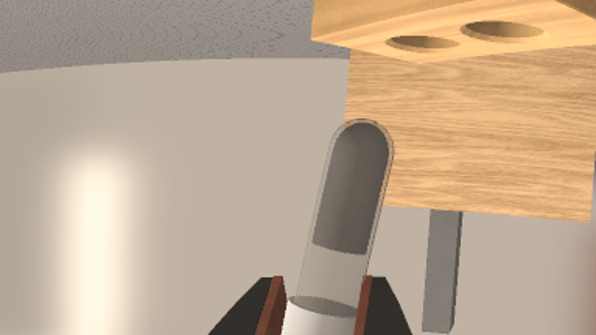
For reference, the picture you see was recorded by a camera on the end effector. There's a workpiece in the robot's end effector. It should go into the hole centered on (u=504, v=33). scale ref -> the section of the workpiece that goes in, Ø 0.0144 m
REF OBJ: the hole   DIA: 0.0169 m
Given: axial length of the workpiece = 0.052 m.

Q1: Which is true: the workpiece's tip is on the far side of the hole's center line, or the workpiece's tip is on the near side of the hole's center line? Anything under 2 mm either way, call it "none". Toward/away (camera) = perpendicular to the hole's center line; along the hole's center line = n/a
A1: far side
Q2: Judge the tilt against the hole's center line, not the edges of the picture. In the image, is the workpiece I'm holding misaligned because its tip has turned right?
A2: Yes
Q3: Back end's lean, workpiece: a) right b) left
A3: b
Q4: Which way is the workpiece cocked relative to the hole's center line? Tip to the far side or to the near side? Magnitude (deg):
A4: near side, 1°
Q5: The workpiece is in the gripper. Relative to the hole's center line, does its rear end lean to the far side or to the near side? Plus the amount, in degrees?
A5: far side, 1°
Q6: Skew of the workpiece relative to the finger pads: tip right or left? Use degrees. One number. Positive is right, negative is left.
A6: 14
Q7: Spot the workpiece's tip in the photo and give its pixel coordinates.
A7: (369, 119)
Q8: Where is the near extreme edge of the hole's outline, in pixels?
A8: (509, 23)
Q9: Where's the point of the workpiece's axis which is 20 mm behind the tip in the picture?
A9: (347, 208)
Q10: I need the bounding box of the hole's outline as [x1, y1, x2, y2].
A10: [465, 22, 544, 42]
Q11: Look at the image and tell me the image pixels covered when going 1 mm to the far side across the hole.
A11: 1.2
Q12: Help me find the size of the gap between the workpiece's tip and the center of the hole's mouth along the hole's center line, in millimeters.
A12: 20.5 mm
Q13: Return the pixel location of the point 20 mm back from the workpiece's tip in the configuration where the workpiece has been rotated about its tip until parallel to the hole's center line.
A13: (362, 211)
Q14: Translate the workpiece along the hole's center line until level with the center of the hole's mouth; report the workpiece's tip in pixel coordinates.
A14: (376, 28)
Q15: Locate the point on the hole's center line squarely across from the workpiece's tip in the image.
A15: (497, 126)
